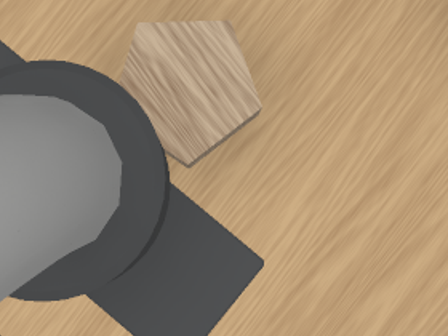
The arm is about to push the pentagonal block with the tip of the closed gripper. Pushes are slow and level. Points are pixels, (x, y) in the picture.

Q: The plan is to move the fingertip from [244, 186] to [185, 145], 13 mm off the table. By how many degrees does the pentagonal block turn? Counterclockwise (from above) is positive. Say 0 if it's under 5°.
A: -30
